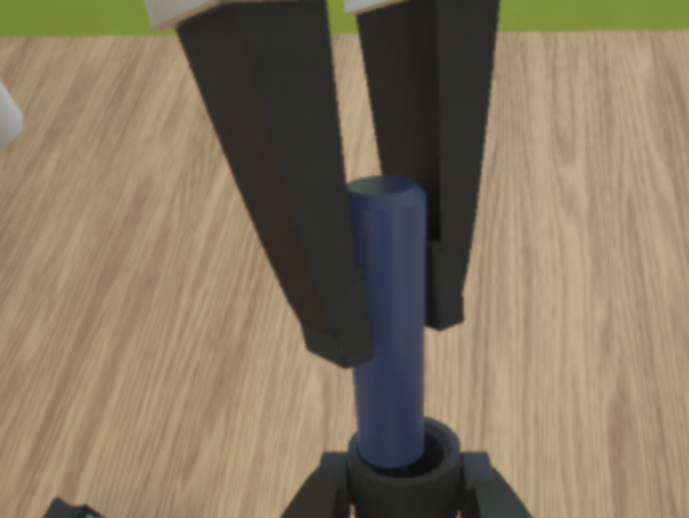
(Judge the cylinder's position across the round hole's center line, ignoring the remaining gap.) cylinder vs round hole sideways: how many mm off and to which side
3 mm, left
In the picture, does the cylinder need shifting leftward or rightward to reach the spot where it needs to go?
It needs shifting rightward.
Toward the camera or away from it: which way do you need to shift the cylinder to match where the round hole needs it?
Away
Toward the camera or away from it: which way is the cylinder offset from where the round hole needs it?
Toward
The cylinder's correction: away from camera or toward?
Away from the camera.
